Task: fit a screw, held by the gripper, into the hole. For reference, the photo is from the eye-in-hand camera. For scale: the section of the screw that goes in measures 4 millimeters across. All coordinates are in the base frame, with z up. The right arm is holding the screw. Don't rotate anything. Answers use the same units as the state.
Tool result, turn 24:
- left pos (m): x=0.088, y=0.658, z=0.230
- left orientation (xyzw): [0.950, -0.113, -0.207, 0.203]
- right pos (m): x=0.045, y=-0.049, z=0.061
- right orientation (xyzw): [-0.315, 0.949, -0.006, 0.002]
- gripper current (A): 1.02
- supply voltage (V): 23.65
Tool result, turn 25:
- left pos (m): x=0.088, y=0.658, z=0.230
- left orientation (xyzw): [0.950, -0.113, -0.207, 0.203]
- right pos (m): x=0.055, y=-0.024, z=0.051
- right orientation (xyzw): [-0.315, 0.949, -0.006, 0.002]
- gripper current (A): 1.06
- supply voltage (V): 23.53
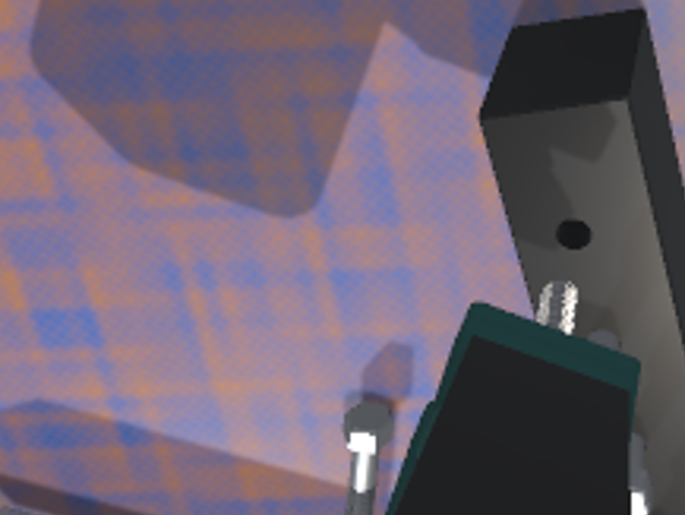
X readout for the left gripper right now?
0.088 m

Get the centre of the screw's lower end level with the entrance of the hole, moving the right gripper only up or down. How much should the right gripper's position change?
x=0.000, y=0.000, z=-0.011

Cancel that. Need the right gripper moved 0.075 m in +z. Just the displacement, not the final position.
x=0.000, y=0.000, z=0.075

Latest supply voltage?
23.53 V
